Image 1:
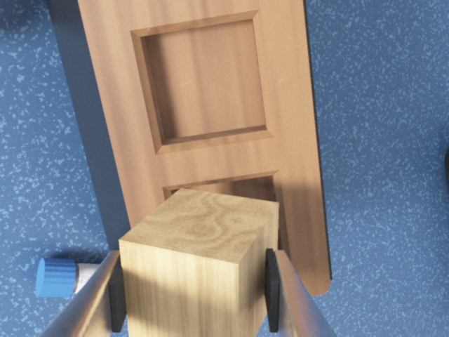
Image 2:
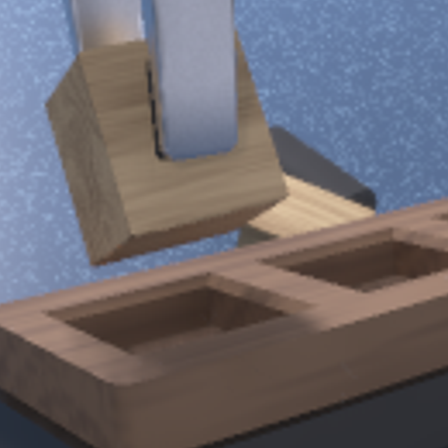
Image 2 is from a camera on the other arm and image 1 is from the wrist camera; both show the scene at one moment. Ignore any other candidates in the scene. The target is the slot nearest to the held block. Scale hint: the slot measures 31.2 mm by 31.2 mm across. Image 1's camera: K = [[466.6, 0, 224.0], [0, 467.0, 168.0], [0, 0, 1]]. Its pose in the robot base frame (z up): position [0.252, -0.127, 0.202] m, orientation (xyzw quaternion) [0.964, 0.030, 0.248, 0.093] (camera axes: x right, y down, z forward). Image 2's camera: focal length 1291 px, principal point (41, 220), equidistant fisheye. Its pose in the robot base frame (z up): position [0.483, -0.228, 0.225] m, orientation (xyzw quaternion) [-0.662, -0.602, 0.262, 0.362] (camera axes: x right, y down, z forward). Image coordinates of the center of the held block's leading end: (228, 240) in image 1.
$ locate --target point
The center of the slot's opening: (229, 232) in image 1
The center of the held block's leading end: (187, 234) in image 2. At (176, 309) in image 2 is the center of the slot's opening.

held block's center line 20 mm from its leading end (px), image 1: (199, 279)
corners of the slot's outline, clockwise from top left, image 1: (169, 192), (273, 177), (285, 270), (188, 283)
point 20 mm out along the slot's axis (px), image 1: (230, 264)
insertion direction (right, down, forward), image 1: [0.00, -0.30, 0.95]
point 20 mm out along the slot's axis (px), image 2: (164, 195)
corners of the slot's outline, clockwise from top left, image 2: (56, 312), (206, 276), (302, 306), (140, 350)
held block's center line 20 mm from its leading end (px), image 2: (154, 124)
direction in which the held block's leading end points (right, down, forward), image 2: [0.27, 0.95, -0.16]
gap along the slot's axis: 13 mm
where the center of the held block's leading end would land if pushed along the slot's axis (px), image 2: (194, 305)
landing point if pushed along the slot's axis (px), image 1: (228, 221)
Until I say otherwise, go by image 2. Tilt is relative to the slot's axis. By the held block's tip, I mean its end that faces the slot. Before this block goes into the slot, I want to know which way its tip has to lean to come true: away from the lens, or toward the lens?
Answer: Away from the lens
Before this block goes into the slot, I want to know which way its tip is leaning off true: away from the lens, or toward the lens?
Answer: Toward the lens
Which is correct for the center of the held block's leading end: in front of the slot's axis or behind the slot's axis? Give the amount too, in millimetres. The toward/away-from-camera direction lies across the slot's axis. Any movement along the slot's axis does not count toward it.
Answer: 1 mm behind
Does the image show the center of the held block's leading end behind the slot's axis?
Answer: yes
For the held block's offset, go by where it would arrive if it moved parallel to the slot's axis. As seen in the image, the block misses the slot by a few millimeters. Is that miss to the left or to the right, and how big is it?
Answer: To the right, 3 mm
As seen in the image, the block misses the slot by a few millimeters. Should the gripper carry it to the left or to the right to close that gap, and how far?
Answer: To the left, 3 mm
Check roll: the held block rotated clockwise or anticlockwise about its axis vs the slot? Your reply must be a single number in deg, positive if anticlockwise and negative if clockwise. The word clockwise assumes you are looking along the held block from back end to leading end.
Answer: -8.8
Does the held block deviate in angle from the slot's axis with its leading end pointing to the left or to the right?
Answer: right
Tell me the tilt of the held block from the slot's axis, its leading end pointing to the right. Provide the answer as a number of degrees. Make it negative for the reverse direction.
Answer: 10.6
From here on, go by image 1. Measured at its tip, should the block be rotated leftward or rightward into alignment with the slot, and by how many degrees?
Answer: Leftward, 21.5°
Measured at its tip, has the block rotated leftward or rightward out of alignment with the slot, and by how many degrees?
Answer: Rightward, 21.5°
